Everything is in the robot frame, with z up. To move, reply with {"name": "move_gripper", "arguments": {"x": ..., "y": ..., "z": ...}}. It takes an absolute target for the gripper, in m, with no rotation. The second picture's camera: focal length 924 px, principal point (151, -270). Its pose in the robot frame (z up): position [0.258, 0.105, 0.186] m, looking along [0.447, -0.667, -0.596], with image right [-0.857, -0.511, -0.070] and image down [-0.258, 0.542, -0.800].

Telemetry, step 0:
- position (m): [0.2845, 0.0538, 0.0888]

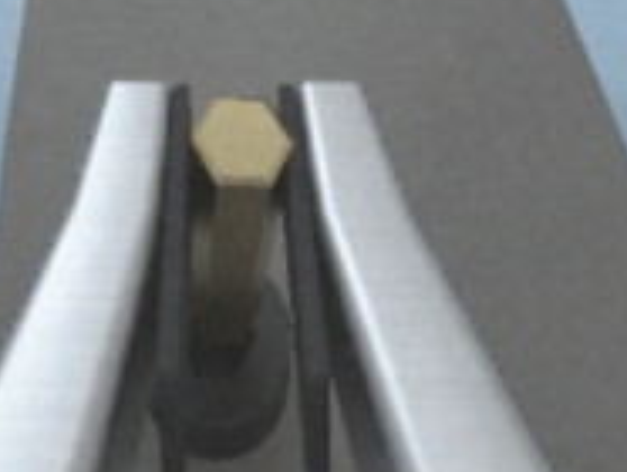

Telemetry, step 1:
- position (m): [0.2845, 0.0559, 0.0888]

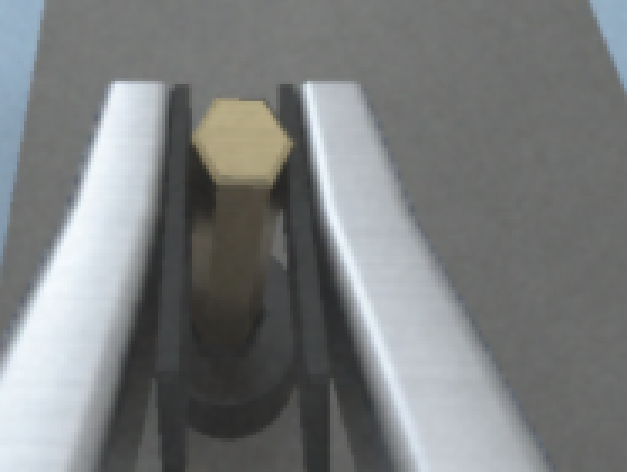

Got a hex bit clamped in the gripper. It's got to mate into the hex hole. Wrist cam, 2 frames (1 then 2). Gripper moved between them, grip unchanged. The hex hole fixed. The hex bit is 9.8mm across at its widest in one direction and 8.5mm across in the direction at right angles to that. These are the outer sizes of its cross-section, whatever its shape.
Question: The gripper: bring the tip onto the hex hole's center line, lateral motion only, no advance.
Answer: {"name": "move_gripper", "arguments": {"x": 0.2848, "y": 0.0552, "z": 0.0888}}

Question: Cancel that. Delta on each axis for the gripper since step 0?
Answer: [0.0000, 0.0021, 0.0000]

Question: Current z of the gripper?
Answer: 0.0888 m
